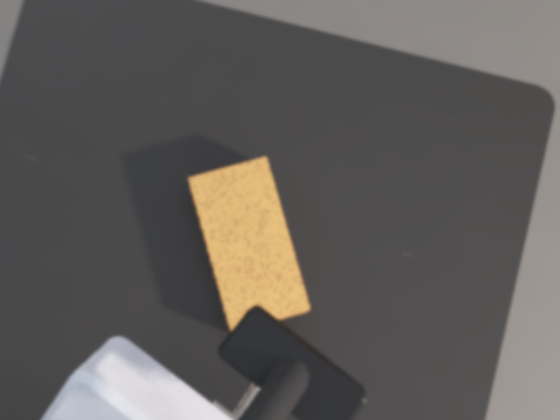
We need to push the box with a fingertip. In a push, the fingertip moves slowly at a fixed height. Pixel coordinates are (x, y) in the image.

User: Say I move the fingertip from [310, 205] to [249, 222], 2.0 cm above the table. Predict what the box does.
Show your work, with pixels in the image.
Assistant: In the image, it goes mostly left.
The center of mass is at [248, 245].
The push's line passes above the center of mass.
Pushing left, above the center of mass, turns it counterclockwise.
Answer: It slides, and turns counterclockwise by about 25° (seen from above).
